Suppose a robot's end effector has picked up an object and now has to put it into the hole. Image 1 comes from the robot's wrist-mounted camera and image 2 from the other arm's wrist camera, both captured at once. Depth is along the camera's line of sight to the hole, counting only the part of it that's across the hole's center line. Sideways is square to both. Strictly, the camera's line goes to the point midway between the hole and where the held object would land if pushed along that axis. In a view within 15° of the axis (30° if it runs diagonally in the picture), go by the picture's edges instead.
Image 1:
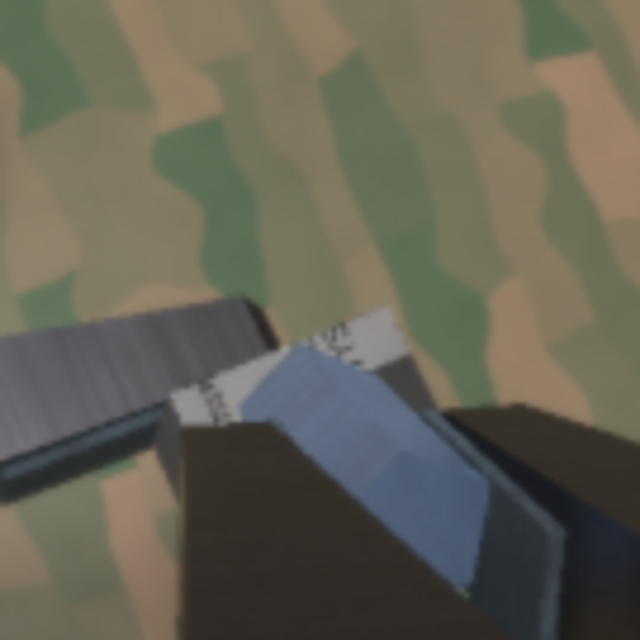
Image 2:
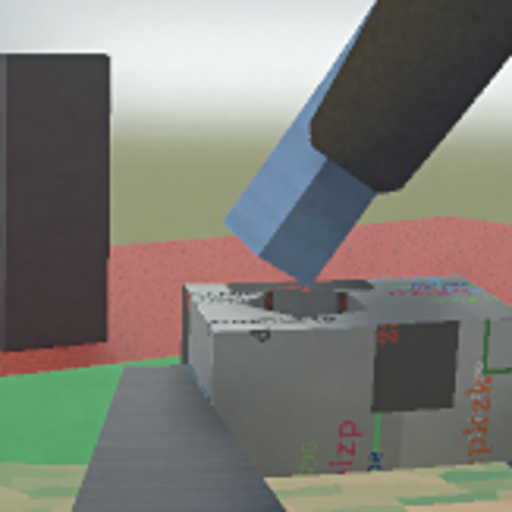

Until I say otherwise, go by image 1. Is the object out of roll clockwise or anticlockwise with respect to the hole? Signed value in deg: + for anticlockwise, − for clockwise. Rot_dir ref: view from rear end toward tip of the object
-9

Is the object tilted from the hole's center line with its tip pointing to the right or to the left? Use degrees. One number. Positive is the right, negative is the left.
-22

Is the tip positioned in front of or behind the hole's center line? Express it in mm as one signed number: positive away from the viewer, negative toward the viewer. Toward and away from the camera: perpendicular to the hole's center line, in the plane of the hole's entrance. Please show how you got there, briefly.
Image 1: tip at (308, 412), hole at (340, 475)
Image 2: tip at (269, 253), hole at (307, 302)
Let g be the gap along the axis, d the offset away from image 1's camera, and s the offset to the right in image 1
s ≈ -5.2 mm
In image 1 it looks 3.0 mm out along the axis: 0.31 g + 0.95 d + 0.04 s = 3.0
In image 2 it looks 5.4 mm out along the axis: 0.97 g + 0.15 d + 0.18 s = 5.4
Solving: g = 6.3 mm, d = 1.3 mm
Final answer: 1.3

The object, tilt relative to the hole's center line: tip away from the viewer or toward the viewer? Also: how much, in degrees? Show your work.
Tip at (308, 412)
30 mm back along its center line: (411, 529)
If it were straight, that would be at (373, 290)
The difference has a component of 163.8 px toward the viewer
At about 13.18 px/mm, that's 163.8 / 13.18 = 12.4 mm
Its rear end leans asin(12.4 / 30) = 24° that way, so its tip points away from the viewer
Final answer: away, 24°
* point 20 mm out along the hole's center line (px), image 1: (383, 408)
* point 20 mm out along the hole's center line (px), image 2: (312, 129)
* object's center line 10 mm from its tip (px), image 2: (321, 181)
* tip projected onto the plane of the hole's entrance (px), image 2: (267, 307)
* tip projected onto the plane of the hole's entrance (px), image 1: (297, 432)

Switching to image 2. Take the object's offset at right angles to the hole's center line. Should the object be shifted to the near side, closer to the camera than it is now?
No

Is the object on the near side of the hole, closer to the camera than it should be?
Yes

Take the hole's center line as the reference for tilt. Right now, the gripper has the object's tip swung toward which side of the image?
Left

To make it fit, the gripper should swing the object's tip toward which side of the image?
Right
